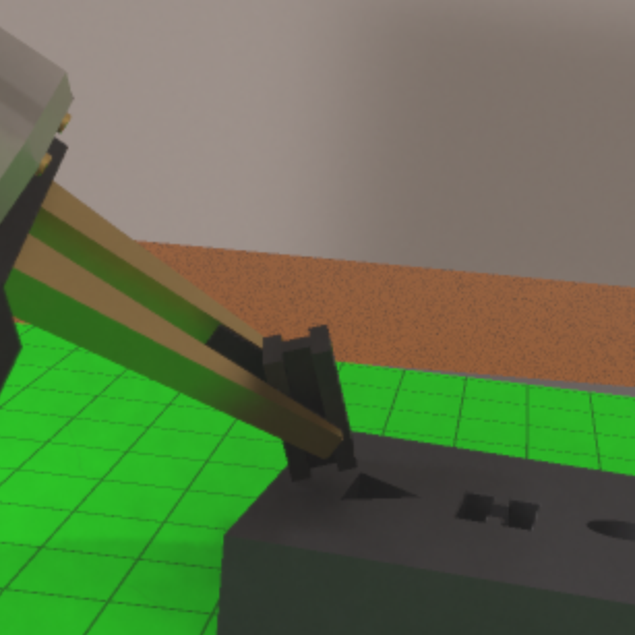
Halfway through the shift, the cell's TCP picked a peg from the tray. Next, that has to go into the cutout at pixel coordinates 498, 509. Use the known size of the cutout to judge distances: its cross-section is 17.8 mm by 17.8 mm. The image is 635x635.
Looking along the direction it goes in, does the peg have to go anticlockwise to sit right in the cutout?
No
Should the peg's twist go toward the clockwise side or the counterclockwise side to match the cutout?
clockwise
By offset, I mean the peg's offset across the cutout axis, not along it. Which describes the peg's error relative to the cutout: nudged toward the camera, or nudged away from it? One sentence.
It's nudged away from the camera.
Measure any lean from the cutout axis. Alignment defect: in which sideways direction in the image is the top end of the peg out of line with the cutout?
Left
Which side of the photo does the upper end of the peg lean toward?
The left.
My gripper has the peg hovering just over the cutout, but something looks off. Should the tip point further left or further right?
Further left.
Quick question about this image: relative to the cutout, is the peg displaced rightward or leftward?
It's displaced leftward.
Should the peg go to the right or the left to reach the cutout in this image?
The right
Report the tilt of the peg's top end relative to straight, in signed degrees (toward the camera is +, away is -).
+10°
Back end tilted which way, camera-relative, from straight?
Toward the camera.
